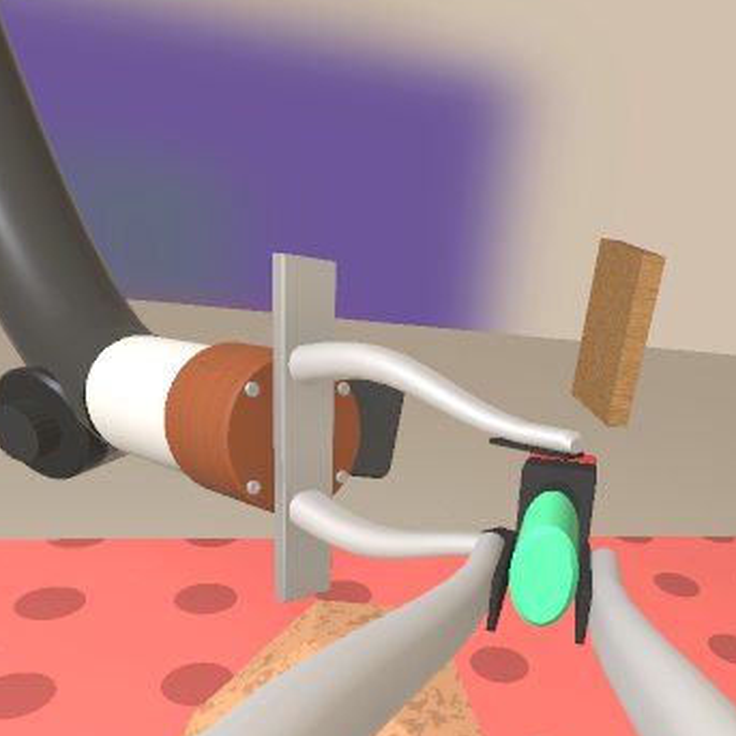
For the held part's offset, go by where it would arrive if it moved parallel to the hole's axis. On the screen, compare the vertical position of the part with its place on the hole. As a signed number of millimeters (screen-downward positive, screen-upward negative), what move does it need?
+3 mm
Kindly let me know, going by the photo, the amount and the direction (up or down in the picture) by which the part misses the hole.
Up, 3 mm
